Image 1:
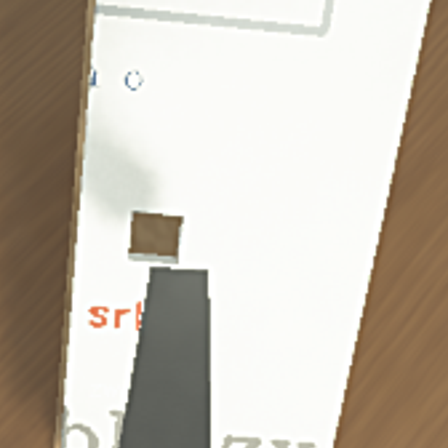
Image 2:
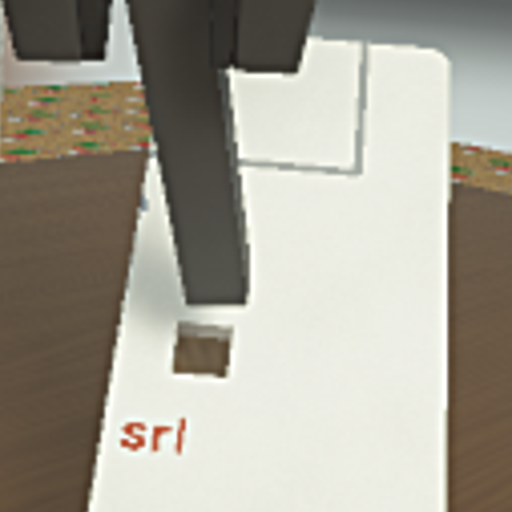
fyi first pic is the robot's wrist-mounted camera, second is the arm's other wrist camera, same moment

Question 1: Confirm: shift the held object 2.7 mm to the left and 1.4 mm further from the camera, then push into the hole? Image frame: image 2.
No. Swing the held object's back end 5 deg to the right, pivoting on its tip. Turn it 4 deg clockwise, as seen from its back end. Then make that move, and push it straight in.
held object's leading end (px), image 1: [178, 295]
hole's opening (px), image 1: [155, 238]
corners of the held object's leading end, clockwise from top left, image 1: [150, 266], [209, 269], [205, 324], [148, 320]
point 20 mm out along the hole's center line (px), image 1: [160, 278]
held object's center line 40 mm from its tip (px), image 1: [168, 420]
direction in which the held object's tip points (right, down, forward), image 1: [0.09, -0.37, 0.93]
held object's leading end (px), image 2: [218, 279]
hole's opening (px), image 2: [202, 349]
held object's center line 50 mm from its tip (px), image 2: [182, 53]
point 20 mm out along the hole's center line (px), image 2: [201, 286]
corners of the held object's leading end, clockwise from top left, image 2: [189, 254], [250, 253], [248, 305], [186, 306]
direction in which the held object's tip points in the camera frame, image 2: [0.07, 0.59, 0.80]
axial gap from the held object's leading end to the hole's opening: 24.2 mm
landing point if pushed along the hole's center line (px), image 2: [218, 356]
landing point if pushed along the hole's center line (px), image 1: [170, 245]

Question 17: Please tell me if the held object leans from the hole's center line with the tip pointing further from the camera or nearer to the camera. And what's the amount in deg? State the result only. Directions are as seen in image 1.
further, 2 deg
